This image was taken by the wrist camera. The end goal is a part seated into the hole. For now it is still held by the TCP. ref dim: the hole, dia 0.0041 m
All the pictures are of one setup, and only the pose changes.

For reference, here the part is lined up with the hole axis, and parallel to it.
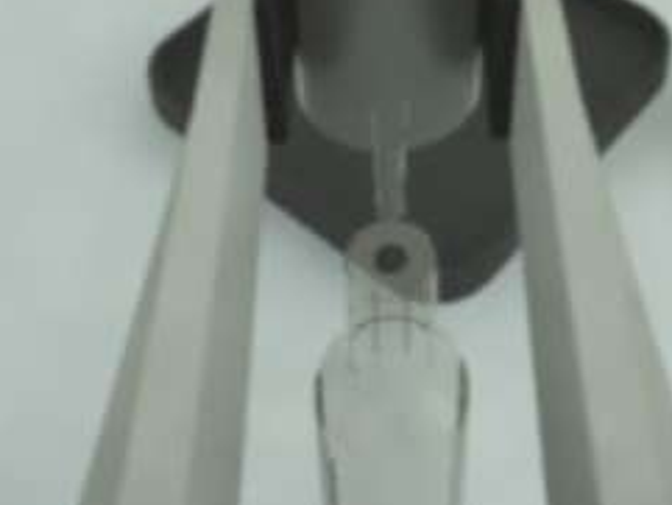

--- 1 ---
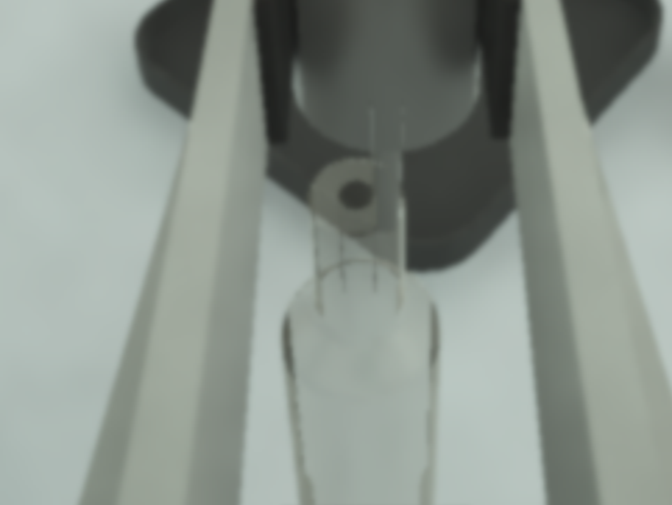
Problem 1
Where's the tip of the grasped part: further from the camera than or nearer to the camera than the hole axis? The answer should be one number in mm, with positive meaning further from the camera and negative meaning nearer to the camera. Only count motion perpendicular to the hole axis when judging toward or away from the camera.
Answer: -4.2
